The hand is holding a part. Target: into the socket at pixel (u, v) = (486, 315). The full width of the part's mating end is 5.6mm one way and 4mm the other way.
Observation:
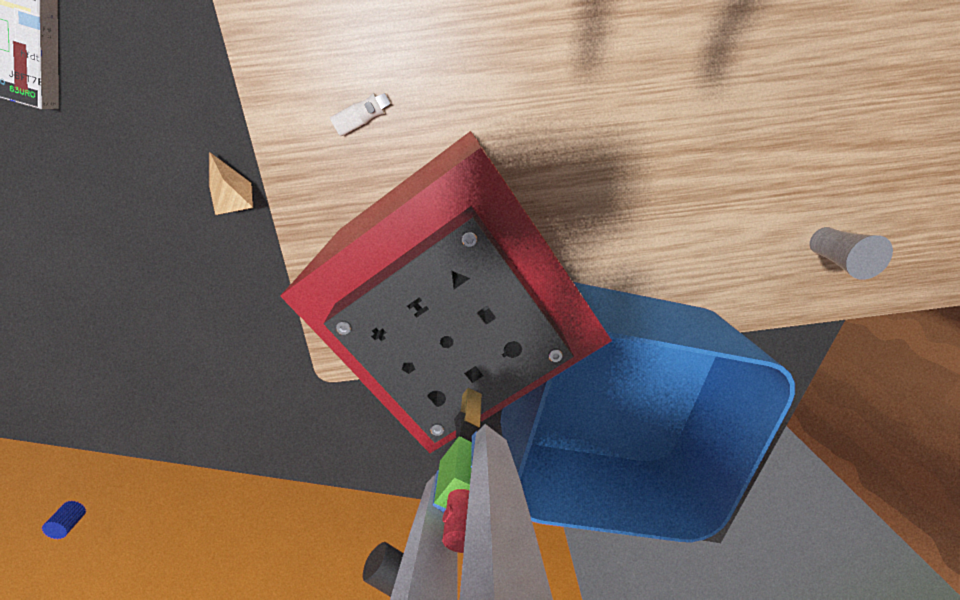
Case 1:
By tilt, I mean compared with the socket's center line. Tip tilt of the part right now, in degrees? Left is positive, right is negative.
-6°
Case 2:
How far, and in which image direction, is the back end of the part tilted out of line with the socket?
6° to the left
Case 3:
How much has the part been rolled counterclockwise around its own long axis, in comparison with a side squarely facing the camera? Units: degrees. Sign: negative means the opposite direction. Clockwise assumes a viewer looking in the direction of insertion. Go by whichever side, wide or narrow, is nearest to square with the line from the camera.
-27
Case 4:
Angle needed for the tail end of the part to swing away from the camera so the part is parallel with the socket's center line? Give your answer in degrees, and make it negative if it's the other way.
-5
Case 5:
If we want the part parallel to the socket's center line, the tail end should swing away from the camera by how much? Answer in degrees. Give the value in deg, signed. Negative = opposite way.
-5
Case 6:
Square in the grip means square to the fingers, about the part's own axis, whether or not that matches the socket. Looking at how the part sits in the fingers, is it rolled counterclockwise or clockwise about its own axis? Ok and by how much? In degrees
counterclockwise, 10°
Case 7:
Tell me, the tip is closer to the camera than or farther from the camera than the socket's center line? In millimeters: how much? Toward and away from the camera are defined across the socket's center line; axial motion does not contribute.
farther, 16.7 mm
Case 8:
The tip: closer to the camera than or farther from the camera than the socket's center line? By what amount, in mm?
farther, 16.7 mm
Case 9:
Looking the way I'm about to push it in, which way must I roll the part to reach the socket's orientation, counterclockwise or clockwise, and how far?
Clockwise, 24°.
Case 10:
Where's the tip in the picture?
[472, 394]
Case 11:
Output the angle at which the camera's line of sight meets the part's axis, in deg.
38°
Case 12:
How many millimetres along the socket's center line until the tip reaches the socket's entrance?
25.8 mm
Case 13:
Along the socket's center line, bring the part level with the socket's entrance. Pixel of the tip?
[469, 357]
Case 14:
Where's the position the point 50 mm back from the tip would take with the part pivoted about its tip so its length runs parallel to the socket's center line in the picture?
[479, 509]
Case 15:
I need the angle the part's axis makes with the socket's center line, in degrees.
7°
